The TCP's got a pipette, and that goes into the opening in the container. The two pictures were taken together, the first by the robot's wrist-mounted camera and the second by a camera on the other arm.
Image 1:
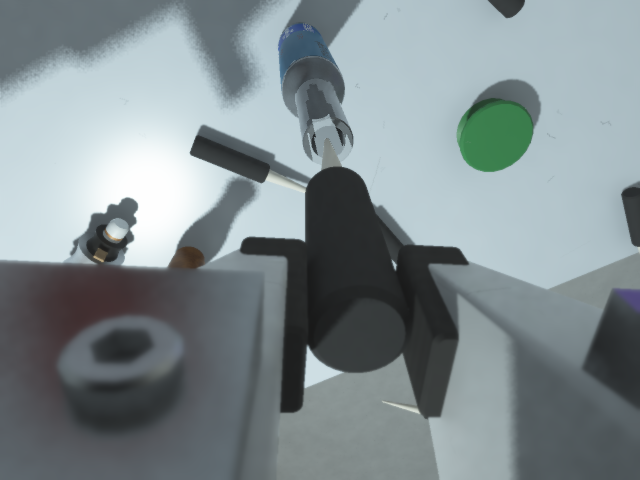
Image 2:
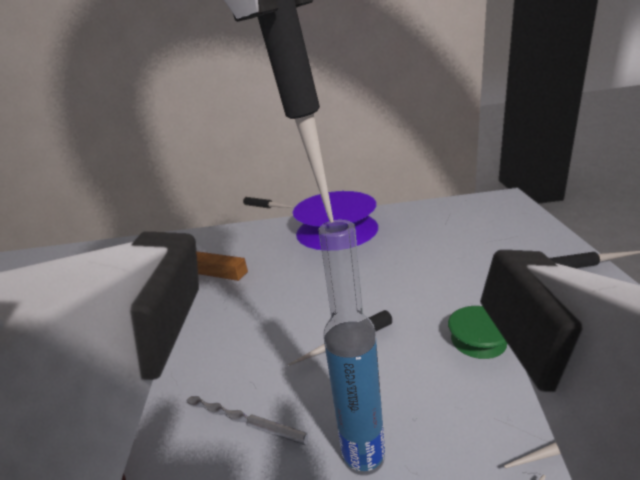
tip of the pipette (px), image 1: (327, 140)
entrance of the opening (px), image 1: (328, 142)
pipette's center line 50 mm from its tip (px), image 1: (338, 209)
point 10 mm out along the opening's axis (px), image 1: (332, 155)
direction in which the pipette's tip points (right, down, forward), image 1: [-0.03, -0.44, 0.90]
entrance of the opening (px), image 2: (336, 227)
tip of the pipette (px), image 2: (331, 221)
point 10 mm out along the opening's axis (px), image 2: (333, 204)
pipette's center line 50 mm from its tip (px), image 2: (297, 91)
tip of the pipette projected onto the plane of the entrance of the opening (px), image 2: (332, 227)
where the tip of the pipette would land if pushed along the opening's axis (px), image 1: (326, 137)
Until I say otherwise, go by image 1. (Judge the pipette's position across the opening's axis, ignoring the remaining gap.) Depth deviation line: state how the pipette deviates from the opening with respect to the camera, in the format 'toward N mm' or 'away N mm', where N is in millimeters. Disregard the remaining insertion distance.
toward 2 mm
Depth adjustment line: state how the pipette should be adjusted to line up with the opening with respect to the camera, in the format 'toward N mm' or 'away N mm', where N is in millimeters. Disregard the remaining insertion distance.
away 2 mm
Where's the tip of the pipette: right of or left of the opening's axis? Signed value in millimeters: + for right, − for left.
0
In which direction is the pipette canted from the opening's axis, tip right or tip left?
right
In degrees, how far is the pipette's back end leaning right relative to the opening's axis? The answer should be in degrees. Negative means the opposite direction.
-1.6
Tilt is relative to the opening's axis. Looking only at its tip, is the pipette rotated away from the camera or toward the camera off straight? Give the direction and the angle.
Away from the camera, 6.6°
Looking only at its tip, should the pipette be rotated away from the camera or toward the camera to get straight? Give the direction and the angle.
Toward the camera, 6.6°
